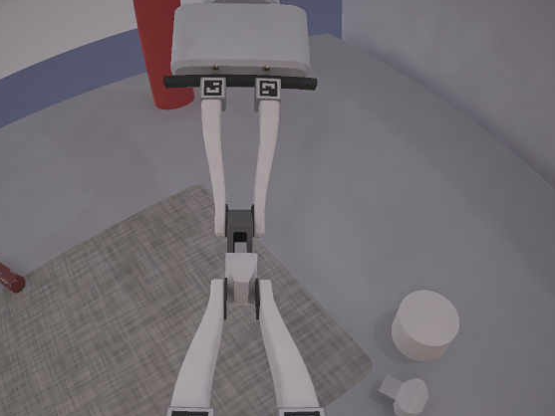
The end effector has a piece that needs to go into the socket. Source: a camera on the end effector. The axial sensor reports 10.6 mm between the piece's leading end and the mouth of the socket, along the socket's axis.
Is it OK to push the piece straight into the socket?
Yes. It's lined up and straight, so push it straight in.
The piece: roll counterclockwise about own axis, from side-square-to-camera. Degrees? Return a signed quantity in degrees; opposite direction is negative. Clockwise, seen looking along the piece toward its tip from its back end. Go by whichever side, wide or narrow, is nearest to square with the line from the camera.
-3
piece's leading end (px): [240, 253]
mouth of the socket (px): [239, 244]
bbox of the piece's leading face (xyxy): [234, 242, 246, 264]
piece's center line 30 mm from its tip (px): [241, 283]
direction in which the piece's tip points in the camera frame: [0.01, -0.60, 0.80]
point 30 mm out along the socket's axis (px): [240, 271]
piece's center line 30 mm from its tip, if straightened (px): [241, 283]
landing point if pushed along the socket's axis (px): [240, 244]
